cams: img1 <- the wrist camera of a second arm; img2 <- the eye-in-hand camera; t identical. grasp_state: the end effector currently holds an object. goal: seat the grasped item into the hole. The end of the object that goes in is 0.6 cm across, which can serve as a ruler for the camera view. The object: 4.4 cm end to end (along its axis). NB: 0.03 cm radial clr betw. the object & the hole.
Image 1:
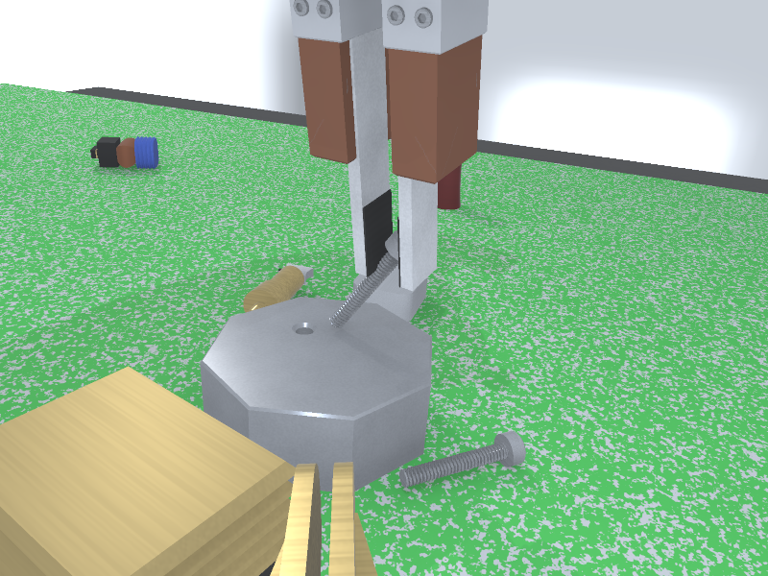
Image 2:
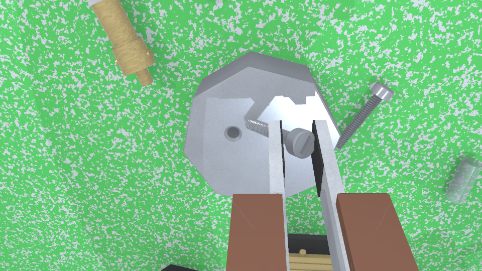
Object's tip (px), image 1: (335, 323)
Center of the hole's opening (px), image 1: (304, 328)
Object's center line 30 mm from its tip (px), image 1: (383, 268)
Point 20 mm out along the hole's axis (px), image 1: (304, 279)
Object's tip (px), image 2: (249, 123)
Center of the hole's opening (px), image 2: (233, 133)
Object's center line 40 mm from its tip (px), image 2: (299, 142)
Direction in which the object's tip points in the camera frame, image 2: [-0.48, -0.21, 0.85]
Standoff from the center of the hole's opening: 2.4 mm
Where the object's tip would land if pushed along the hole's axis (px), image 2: (250, 121)
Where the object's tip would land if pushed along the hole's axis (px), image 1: (335, 328)
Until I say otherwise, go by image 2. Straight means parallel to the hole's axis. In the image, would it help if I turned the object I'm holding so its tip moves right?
Yes
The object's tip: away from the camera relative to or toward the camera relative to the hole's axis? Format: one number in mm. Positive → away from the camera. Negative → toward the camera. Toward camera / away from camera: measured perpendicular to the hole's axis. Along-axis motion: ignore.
-8.5
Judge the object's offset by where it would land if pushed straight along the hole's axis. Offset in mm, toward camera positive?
8.5 mm
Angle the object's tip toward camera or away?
toward
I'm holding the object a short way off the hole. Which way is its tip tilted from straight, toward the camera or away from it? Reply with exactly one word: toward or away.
away
